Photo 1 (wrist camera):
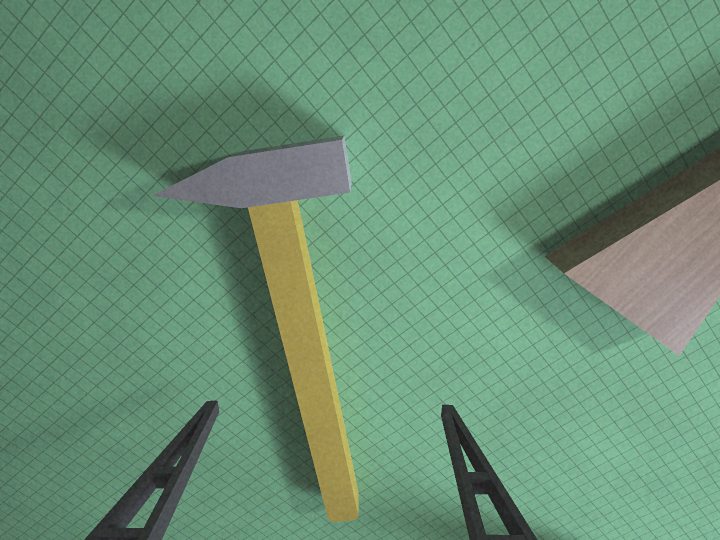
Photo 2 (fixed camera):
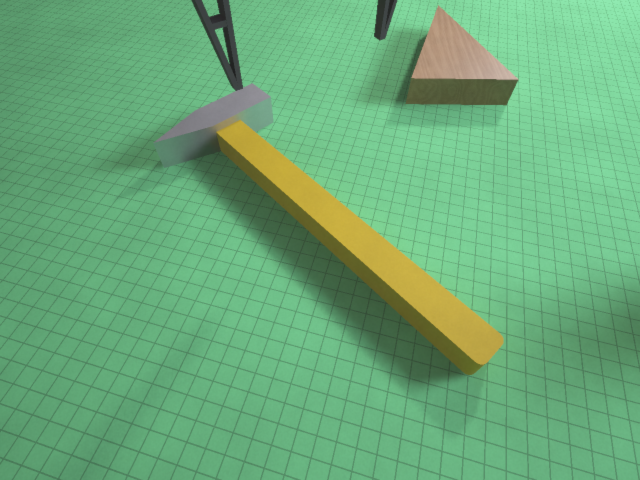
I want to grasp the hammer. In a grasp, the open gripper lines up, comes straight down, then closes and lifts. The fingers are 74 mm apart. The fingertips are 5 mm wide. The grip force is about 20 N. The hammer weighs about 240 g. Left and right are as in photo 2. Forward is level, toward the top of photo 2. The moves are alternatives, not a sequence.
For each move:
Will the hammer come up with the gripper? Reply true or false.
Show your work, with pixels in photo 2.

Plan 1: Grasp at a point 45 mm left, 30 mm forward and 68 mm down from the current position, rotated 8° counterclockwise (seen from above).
Open fingertips: (195, 161) and (290, 111)
Their height above the table: 8 mm
Way in: clear.
The fingers overlap it by 7 mm from their tips.
Width at the pads: 18 mm
Once gripped, the pads press on it head-on.
Weight: about 240 g
Center of mass: (237, 134), 2 mm horizontally from the middle of where it's gripped
The pads can hold that.
Answer: true

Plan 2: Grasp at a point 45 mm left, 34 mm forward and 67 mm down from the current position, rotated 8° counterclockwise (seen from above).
Open fingertips: (196, 153) and (290, 105)
Their height above the table: 10 mm
Way in: clear.
The fingers overlap it by 6 mm from their tips.
Width at the pads: 18 mm
Once gripped, the pads press on it head-on.
Weight: about 240 g
Center of mass: (237, 134), 2 mm horizontally from the middle of where it's gripped
The pads can hold that.
Answer: true

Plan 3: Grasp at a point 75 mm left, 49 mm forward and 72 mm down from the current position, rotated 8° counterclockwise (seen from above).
Open fingertips: (155, 144) and (249, 99)
Their height above the table: 4 mm
Way in: clear.
Between the pads: nothing. They close 5 mm to the side of it.
Answer: false

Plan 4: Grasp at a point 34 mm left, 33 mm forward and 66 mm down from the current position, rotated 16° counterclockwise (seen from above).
Open fingertips: (218, 157) and (301, 102)
Their height above the table: 11 mm
Way in: clear.
The fingers overlap it by 5 mm from their tips.
Width at the pads: 18 mm
Once gripped, the pads press on it head-on.
Weight: about 240 g
Center of mass: (237, 134), 9 mm horizontally from the middle of where it's gripped
The pads can hold that.
Answer: true

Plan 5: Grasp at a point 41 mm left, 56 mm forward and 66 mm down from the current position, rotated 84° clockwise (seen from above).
Open fingertips: (225, 82) and (286, 135)
Their height above the table: 10 mm
Way in: clear.
The fingers overlap it by 10 mm from their tips.
Width at the pads: 20 mm
Once gripped, the pads press on it head-on.
Weight: about 240 g
Center of mass: (237, 134), 28 mm horizontally from the middle of where it's gripped
The pads can hold that.
Answer: true

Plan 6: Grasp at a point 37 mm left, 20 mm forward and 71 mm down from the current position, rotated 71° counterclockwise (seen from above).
Open fingertips: (248, 112) and (265, 189)
Their height above the table: 5 mm
Way in: a finger hits the hammer at (248, 90).
Answer: false

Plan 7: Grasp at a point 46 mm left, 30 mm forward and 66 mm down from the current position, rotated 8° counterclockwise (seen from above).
Open fingertips: (192, 157) and (288, 108)
Their height above the table: 10 mm
Way in: clear.
The fingers overlap it by 5 mm from their tips.
Width at the pads: 18 mm
Once gripped, the pads press on it head-on.
Weight: about 240 g
Center of mass: (237, 134), 2 mm horizontally from the middle of where it's gripped
The pads can hold that.
Answer: true

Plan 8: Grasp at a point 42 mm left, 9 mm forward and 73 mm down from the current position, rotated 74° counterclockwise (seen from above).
Open fingertips: (237, 126) and (259, 206)
Their height above the table: 3 mm
Way in: a finger hits the hammer at (235, 100).
Answer: false
